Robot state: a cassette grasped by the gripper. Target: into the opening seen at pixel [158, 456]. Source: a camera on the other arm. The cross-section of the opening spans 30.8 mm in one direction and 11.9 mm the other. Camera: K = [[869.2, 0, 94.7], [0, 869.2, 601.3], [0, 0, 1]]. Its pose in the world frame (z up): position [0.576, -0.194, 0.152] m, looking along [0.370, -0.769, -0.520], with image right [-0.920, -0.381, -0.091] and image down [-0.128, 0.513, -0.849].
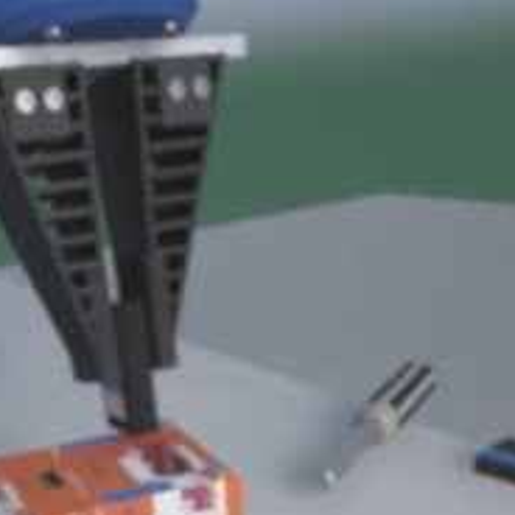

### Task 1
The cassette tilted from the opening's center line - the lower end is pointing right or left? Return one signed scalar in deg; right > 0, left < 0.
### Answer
4
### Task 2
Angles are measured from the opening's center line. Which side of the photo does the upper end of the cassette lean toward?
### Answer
The left.
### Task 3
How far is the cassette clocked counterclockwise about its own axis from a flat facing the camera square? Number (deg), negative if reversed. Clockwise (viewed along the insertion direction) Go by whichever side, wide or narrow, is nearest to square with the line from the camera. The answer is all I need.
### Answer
18
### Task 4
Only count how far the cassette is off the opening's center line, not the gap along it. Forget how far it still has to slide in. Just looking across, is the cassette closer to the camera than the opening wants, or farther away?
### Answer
farther away
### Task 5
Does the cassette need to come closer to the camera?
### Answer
Yes.
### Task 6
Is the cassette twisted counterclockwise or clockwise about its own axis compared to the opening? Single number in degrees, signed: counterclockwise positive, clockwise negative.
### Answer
0
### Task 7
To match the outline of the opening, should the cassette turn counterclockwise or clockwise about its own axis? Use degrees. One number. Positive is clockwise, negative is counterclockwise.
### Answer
0
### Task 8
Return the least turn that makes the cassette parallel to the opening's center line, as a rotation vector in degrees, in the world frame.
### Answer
[-8, -8, 0]
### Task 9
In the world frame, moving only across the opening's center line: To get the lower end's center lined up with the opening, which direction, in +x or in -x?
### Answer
-x
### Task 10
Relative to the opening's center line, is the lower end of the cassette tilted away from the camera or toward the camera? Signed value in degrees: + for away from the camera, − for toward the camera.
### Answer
-11
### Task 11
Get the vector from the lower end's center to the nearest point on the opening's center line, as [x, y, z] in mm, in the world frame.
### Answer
[-12.8, 13.4, 0.0]
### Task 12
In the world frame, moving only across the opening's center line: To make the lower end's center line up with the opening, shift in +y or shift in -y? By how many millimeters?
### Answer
+y, 13.4 mm
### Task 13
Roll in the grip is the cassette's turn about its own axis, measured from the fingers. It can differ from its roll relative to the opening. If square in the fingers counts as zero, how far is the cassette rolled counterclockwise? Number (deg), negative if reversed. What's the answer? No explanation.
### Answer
-11
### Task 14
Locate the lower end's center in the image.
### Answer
[133, 429]
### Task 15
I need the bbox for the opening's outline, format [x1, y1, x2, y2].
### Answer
[127, 438, 191, 476]
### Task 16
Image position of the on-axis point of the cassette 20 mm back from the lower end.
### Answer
[123, 364]
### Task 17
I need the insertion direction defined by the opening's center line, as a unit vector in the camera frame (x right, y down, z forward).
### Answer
[0.09, 0.85, 0.52]
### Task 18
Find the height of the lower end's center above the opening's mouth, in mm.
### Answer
2.8 mm
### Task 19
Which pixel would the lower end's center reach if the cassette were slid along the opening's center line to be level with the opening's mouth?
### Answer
[133, 437]
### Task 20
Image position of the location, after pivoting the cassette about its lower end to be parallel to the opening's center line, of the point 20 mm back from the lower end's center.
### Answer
[128, 366]
